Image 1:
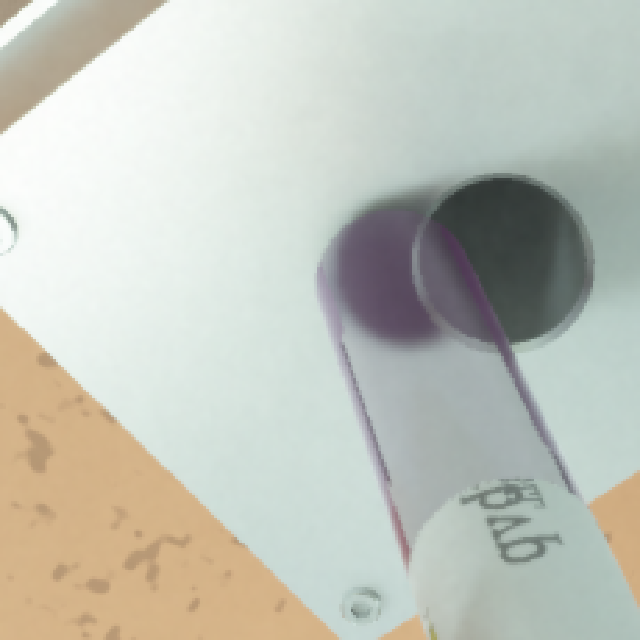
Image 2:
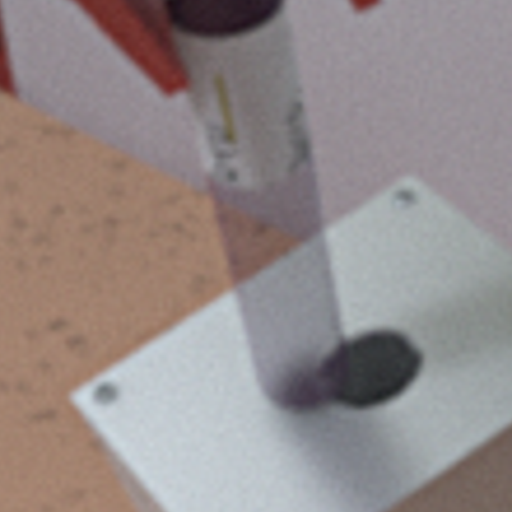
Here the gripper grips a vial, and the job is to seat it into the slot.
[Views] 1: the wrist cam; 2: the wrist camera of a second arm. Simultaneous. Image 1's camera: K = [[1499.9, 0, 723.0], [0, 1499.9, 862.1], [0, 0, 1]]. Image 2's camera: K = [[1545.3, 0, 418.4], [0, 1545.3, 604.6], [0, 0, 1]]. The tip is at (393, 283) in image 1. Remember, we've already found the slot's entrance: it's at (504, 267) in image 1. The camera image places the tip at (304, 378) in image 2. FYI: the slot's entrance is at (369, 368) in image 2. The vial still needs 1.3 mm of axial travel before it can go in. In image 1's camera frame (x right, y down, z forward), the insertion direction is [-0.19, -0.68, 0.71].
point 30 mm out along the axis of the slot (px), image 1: (531, 393)
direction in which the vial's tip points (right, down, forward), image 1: [-0.32, -0.70, 0.64]
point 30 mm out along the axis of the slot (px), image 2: (326, 245)
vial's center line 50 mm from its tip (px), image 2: (260, 166)
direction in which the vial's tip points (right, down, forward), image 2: [0.08, 0.54, 0.84]
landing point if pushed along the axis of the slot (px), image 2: (306, 383)
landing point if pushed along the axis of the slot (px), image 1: (393, 279)
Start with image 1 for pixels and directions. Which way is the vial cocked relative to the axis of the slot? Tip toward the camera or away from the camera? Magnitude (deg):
toward, 4 degrees
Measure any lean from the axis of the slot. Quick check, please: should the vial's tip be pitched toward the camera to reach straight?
No
